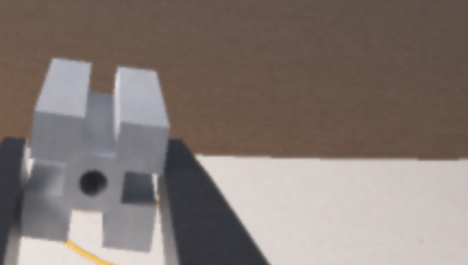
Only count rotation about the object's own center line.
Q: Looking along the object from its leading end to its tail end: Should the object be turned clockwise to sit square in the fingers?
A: Yes

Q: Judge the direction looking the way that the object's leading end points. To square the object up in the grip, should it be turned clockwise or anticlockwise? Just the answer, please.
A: Anticlockwise
